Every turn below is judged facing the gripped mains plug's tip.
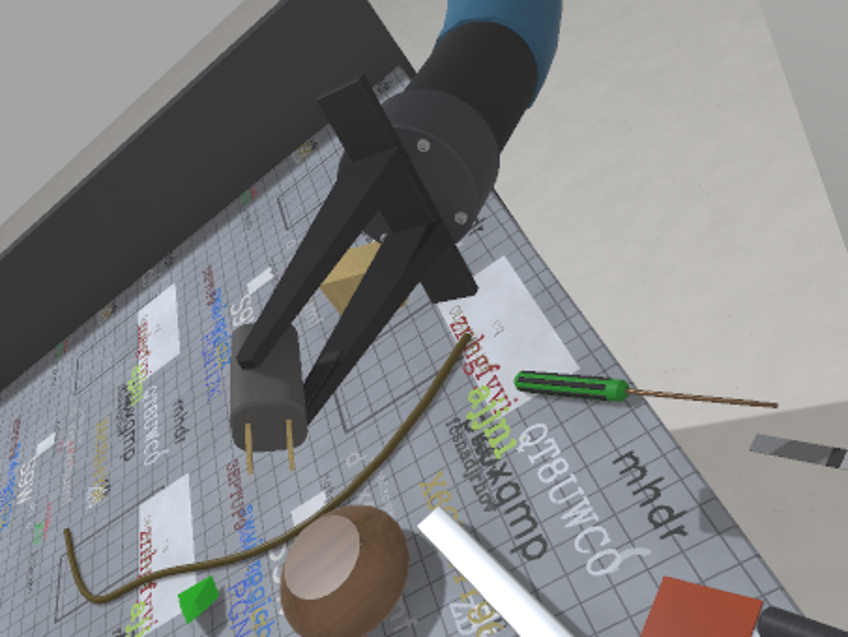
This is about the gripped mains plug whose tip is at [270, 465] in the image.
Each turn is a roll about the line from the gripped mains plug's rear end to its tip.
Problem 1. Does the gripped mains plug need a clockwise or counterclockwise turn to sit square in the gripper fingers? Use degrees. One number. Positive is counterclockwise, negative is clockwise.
26
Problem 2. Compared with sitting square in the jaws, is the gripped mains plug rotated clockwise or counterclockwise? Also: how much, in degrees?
26° clockwise
